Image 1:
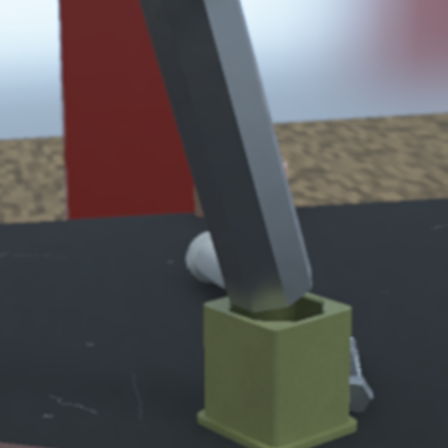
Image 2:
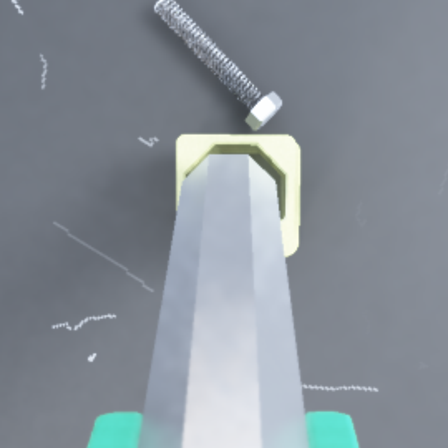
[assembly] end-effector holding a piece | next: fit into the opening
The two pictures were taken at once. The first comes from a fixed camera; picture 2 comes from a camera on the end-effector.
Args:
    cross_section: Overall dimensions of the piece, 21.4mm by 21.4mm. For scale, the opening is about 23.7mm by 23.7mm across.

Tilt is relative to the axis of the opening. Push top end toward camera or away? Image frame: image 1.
away
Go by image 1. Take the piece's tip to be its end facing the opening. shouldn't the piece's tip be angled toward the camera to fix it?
yes
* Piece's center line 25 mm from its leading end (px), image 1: (248, 208)
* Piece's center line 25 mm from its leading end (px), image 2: (228, 243)
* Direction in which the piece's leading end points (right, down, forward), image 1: [0.35, 0.82, 0.45]
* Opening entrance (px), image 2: (235, 195)
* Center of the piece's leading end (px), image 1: (270, 286)
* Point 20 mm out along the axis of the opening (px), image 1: (277, 233)
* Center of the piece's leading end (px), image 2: (228, 200)
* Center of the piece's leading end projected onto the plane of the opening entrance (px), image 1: (270, 305)
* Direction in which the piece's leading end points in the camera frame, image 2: [-0.02, -0.52, 0.85]
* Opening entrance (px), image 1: (276, 306)
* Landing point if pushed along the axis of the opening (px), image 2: (230, 200)
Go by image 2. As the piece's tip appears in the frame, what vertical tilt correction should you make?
Tip tilted down
